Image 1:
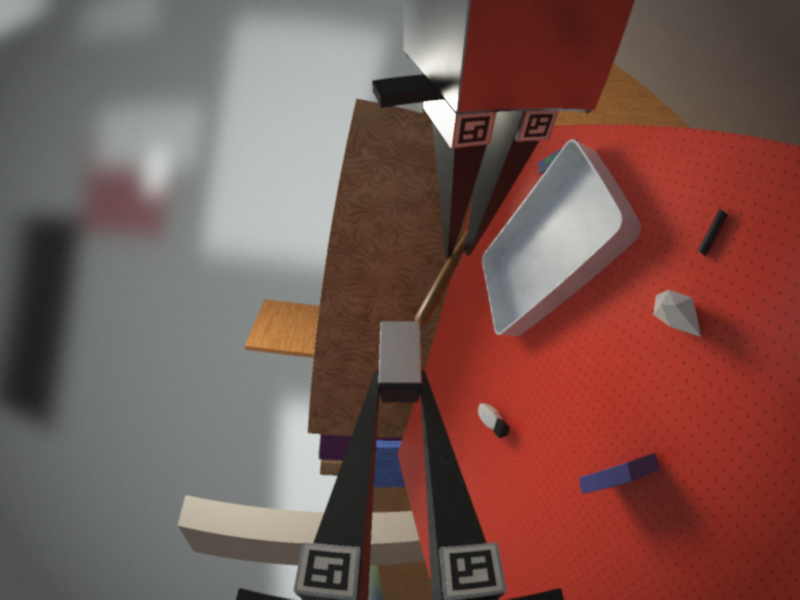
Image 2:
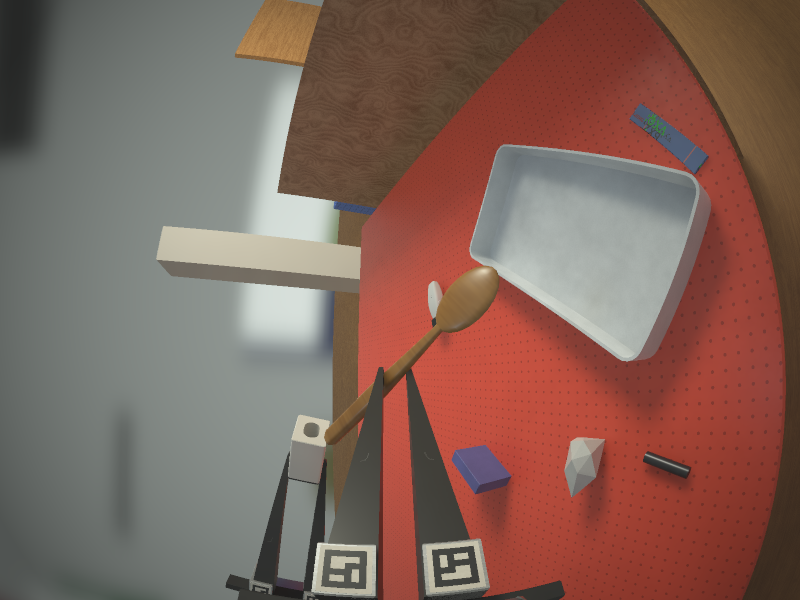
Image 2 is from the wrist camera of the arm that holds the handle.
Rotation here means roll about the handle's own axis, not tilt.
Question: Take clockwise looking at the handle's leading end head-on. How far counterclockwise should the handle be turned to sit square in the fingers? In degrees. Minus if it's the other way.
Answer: +34
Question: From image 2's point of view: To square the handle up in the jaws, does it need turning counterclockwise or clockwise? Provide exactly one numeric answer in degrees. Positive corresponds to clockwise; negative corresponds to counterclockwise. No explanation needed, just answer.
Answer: +34
